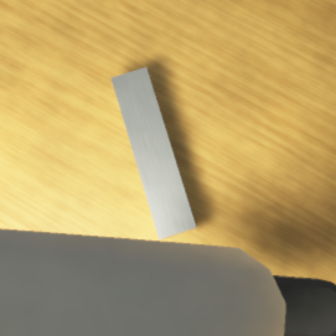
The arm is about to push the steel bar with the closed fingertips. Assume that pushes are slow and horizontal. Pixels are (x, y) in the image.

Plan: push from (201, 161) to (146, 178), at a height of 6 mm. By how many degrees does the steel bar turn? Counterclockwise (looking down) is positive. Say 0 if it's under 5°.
-32
